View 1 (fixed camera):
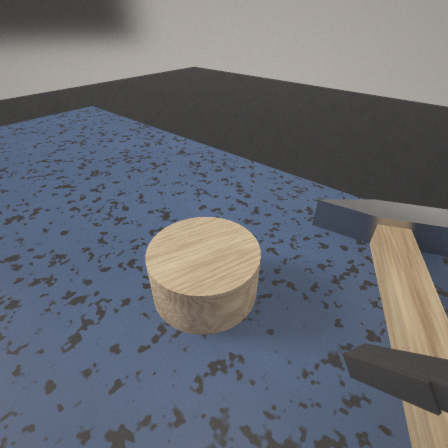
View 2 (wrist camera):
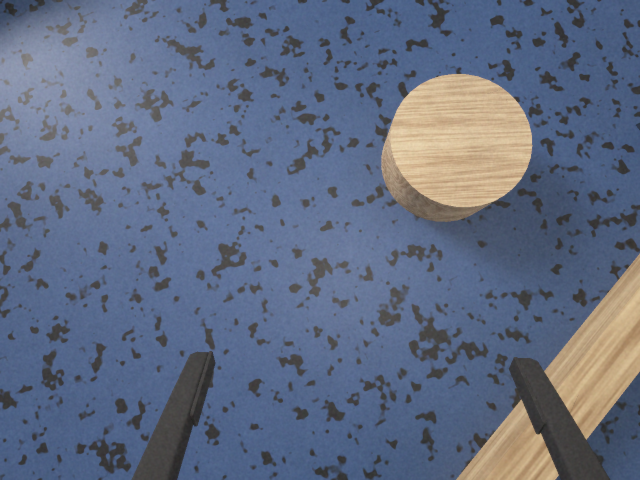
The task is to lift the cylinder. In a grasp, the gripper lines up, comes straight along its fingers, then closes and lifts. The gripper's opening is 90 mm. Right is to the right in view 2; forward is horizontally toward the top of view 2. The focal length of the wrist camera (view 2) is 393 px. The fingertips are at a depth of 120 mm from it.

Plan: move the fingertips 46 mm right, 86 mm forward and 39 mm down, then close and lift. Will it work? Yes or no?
Yes

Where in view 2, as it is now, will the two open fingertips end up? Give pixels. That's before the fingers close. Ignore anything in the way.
(352, 139) and (562, 141)

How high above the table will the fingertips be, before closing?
25 mm

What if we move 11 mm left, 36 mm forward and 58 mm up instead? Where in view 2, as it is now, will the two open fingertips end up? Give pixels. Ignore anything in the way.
(67, 193) and (588, 198)

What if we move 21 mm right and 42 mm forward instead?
(285, 221) and (568, 224)

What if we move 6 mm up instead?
(208, 359) and (521, 365)

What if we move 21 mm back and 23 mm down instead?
(230, 408) and (485, 414)

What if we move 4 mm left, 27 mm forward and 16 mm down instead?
(218, 273) and (473, 276)

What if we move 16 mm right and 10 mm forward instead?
(267, 325) and (562, 330)
